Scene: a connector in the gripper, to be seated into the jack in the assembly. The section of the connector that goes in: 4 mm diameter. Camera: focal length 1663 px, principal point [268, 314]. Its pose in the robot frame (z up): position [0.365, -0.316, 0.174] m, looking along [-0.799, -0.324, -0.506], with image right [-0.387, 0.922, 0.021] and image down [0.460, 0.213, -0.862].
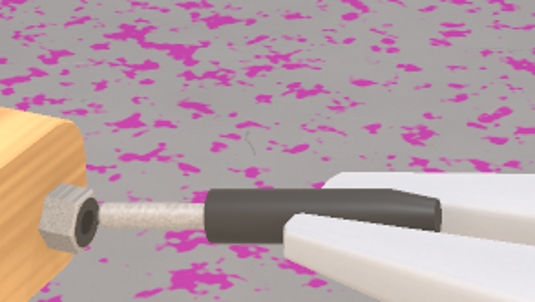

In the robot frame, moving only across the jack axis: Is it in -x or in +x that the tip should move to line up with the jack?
-x
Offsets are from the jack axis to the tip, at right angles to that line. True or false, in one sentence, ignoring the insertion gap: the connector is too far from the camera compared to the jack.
False, it is not too far from the camera.
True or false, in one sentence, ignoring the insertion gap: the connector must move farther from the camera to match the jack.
True, it must move farther from the camera.
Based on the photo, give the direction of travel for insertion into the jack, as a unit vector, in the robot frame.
[0.00, -1.00, 0.00]
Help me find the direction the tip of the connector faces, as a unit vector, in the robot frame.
[0.12, -0.98, -0.15]
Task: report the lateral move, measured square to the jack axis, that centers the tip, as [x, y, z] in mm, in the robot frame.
[-6.4, 0.0, -5.5]
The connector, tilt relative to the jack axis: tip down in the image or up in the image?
Down
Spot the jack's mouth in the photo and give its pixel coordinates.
[87, 222]
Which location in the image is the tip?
[101, 215]
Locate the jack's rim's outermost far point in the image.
[93, 223]
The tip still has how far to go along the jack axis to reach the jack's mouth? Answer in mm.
6 mm
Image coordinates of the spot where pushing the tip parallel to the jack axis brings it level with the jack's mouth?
[66, 208]
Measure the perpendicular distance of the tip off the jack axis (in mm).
8
